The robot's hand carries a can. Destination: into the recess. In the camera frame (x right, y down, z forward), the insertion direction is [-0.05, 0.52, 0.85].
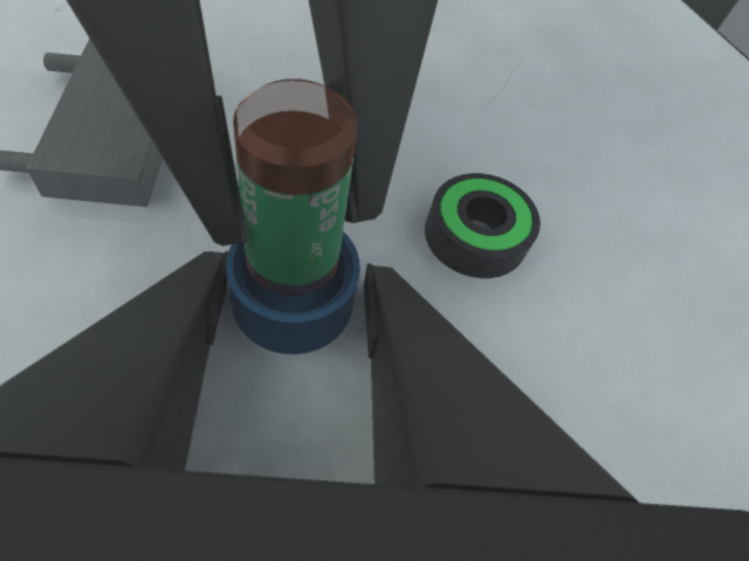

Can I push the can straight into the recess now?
Yes. It's lined up and straight, so slide it straight in.

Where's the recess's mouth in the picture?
(293, 263)

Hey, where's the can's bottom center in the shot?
(292, 261)

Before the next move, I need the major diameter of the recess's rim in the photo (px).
105 px

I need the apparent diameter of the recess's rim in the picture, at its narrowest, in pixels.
86 px

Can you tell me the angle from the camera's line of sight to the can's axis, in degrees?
35 degrees

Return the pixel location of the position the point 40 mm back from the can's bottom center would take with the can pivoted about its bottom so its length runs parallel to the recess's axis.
(295, 125)

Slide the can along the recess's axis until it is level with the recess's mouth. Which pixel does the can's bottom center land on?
(292, 264)
